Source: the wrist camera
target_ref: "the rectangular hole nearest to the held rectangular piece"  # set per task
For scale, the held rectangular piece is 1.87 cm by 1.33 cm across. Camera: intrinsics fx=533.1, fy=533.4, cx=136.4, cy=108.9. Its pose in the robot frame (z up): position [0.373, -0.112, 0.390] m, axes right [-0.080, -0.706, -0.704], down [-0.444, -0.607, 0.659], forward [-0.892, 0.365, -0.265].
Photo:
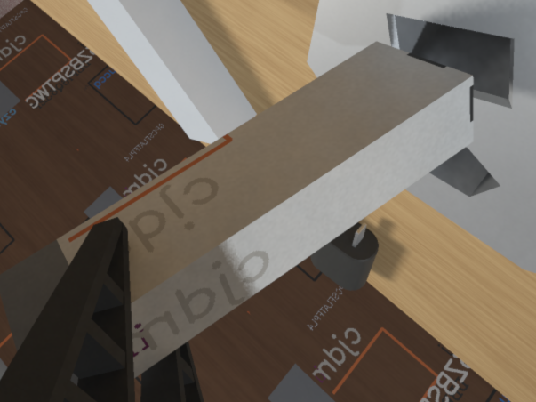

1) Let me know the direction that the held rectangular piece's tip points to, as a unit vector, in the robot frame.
[-0.02, -0.23, -0.97]

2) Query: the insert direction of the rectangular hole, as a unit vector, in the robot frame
[0.00, 0.00, -1.00]

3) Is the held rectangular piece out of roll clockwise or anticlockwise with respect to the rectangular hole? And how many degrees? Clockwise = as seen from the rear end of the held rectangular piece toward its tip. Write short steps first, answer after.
Across its tip, its midline runs from [379, 71] to [473, 109]
Matched to the rectangular hole, that would run from [379, 68] to [473, 112]
So it's rolled about 4° anticlockwise
So: Anticlockwise, 4 deg

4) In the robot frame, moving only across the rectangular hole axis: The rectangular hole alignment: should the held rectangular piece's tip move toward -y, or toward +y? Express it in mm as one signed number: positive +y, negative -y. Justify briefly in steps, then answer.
Move to the right ≈ -0.2 mm, along [-0.01, -1.00, 0.00]
Move further from the camera ≈ 0.1 mm, along [-1.00, 0.01, 0.00]
y: -0.2 × -1.0 + 0.1 × 0.01 = 0.2 mm
So: 0.2

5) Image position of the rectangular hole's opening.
[447, 59]

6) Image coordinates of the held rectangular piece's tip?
[422, 89]

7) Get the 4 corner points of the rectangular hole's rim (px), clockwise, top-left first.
[391, 18], [507, 42], [506, 103], [399, 72]

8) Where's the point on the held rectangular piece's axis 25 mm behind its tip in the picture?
[308, 163]

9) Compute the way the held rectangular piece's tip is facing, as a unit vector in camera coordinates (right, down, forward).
[0.85, -0.50, 0.19]

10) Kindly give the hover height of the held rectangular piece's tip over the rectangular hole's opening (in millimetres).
8.0 mm

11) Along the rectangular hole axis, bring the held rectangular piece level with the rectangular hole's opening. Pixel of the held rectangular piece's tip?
[448, 59]

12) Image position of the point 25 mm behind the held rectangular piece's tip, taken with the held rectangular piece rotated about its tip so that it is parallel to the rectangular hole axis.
[334, 190]
